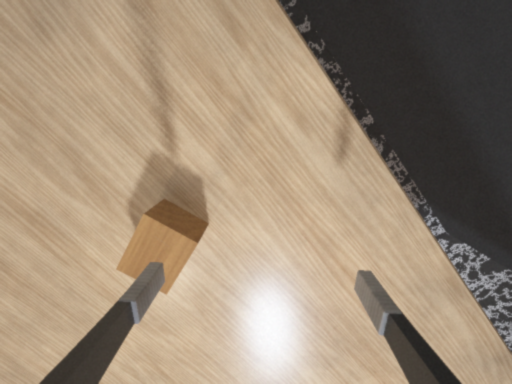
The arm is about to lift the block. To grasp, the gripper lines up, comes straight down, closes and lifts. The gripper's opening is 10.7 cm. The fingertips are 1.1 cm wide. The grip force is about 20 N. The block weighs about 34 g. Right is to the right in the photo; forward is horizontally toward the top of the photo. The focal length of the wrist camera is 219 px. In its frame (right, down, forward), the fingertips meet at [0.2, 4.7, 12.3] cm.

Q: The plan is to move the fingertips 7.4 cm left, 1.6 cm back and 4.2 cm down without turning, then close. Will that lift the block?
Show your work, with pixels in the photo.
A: Open fingertips: [97, 252] and [233, 257]
Their height above the table: 0.9 cm
Way in: clear.
The fingers overlap it by 2.1 cm from their tips.
Width at the pads: 4.7 cm
Once gripped, the pads press on it about 15° from head-on.
Weight: about 34 g
Center of mass: [165, 245], 1.4 cm horizontally from the middle of where it's gripped
The pads can hold that.
Answer: Yes

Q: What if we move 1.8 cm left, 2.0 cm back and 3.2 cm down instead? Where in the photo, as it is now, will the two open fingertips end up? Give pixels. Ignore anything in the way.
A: [163, 266] and [309, 272]

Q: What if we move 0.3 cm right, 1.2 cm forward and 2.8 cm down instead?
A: [184, 230] and [345, 235]

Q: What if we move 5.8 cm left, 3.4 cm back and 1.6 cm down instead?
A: [97, 297] and [252, 303]

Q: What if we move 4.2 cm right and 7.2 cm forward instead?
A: [234, 143] and [470, 149]

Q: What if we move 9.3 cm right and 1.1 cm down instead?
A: [324, 263] and [507, 270]

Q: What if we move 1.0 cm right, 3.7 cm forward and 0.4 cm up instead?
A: [172, 215] and [389, 222]
